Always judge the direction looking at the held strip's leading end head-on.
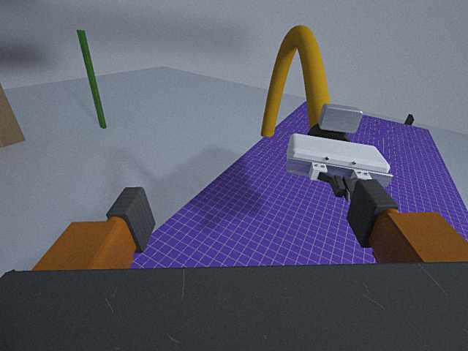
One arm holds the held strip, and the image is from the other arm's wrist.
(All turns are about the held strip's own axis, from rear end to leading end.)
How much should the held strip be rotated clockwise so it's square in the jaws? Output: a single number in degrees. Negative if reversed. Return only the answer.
15
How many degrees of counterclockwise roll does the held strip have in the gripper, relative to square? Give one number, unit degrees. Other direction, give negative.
15
